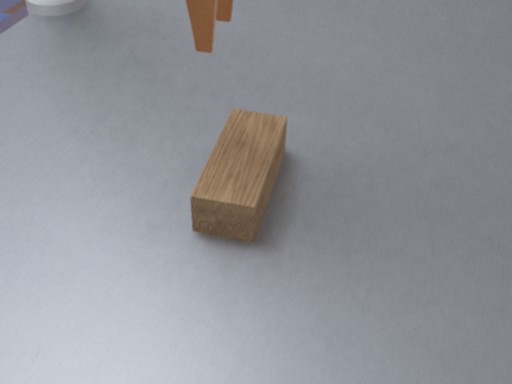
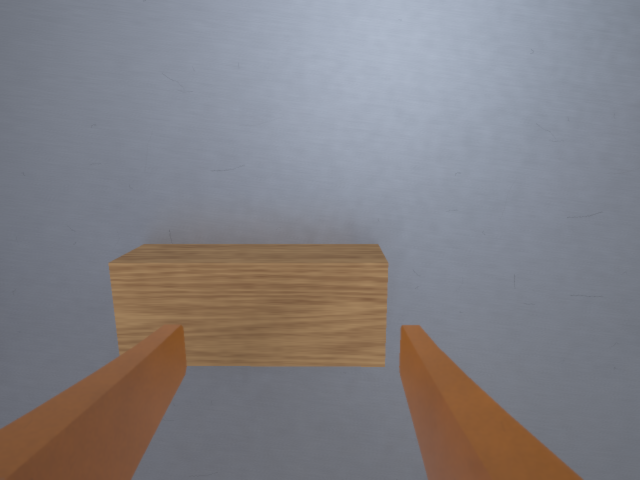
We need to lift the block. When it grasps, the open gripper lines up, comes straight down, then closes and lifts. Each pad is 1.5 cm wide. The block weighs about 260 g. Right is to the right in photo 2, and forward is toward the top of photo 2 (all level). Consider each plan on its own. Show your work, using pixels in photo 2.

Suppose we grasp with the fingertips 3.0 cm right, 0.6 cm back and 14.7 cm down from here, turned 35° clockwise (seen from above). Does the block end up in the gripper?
Open fingertips: (319, 220) and (397, 274)
Their height above the table: 0.8 cm
Way in: clear.
The fingers overlap it by 3.8 cm from their tips.
They meet a corner or a slope.
That's too steep for friction to hold.
Answer: No.

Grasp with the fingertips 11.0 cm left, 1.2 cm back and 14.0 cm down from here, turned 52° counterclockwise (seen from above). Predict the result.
Open fingertips: (110, 294) and (161, 220)
Their height above the table: 1.4 cm
Way in: clear.
The fingers overlap it by 3.1 cm from their tips.
They meet a corner or a slope.
That's too steep for friction to hold.
Answer: It slips out as the fingers close.
